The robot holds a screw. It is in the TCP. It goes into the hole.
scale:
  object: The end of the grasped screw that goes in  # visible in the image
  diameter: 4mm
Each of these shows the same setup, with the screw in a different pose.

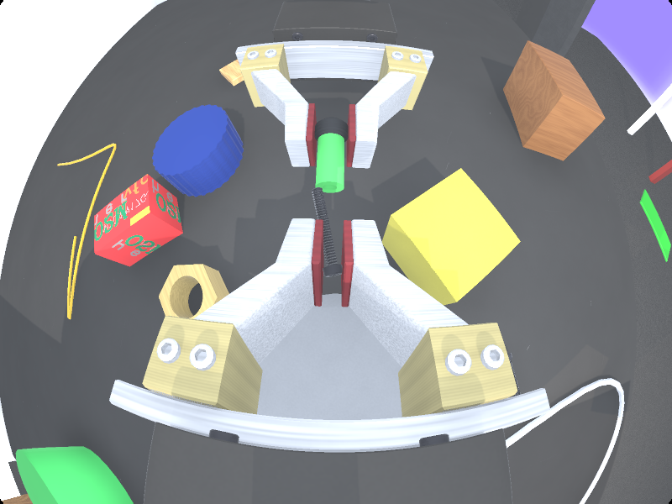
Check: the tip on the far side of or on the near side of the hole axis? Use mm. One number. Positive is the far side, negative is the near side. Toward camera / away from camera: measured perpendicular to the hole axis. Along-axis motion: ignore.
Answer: -1.8
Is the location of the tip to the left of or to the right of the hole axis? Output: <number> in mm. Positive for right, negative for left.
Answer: -4.4
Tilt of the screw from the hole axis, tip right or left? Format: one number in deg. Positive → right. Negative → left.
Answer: -12.5
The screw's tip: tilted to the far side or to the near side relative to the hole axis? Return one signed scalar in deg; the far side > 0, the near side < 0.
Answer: 2.9
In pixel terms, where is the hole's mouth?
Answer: (329,187)

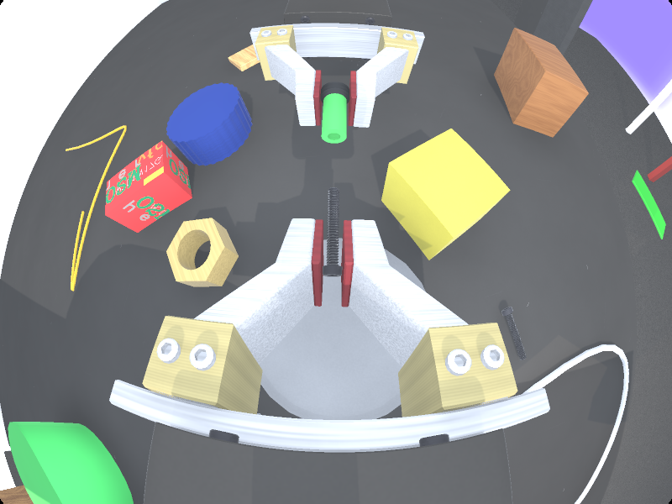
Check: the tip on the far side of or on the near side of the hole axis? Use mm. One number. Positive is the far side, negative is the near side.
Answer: -4.1
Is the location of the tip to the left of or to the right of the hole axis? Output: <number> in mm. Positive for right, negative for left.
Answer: 0.4
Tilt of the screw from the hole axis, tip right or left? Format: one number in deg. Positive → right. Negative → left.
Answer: -0.2
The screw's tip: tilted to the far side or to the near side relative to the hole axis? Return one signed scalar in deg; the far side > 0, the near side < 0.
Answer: 4.3
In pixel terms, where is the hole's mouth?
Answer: (334,136)

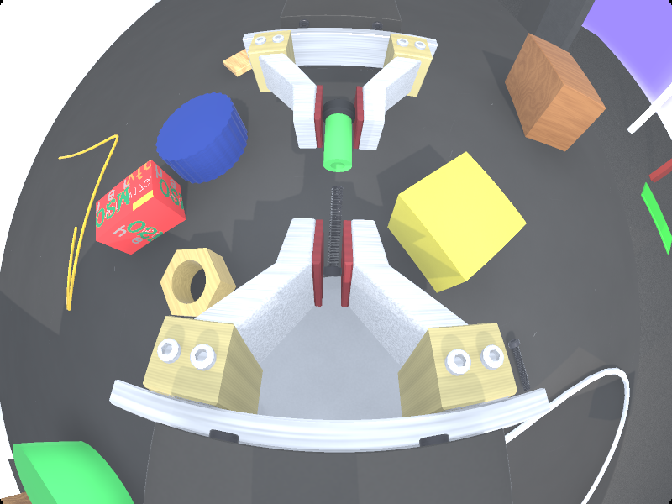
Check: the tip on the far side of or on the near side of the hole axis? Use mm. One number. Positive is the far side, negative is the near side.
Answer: -0.5
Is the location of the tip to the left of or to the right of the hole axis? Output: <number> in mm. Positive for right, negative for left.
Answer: 0.0
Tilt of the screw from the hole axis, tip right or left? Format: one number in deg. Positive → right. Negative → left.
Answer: 2.1
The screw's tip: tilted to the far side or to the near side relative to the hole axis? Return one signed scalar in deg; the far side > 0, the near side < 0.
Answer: -1.1
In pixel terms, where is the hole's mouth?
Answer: (337,165)

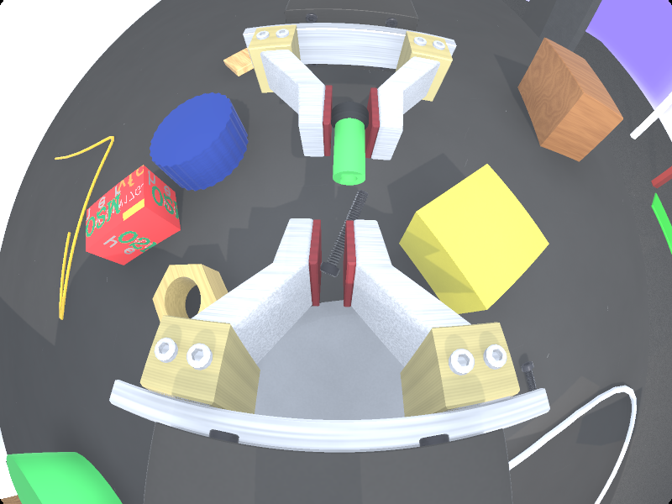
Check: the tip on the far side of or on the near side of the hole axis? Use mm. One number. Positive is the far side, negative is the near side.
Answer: 9.3
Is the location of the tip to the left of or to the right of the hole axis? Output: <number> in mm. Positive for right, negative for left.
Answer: 4.6
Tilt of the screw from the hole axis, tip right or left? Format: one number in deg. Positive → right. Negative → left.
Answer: 21.7
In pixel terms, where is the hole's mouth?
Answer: (349,178)
